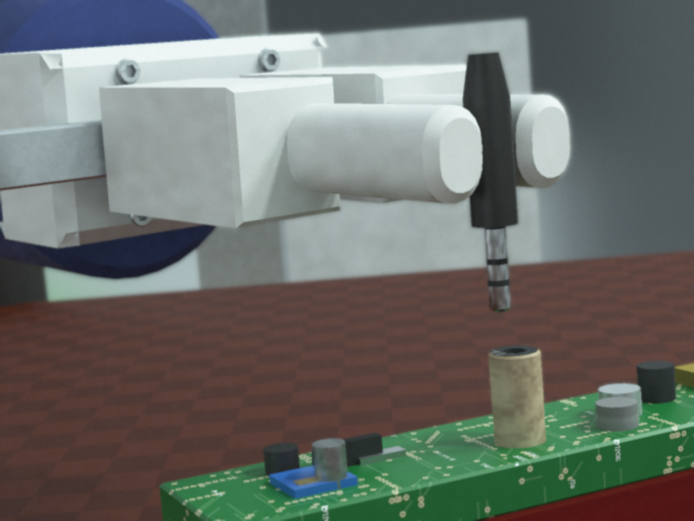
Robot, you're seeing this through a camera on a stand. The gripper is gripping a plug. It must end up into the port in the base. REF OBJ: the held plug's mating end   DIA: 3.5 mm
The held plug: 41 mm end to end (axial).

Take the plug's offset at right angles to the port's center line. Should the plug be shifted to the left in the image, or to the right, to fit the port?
It should be shifted to the right.
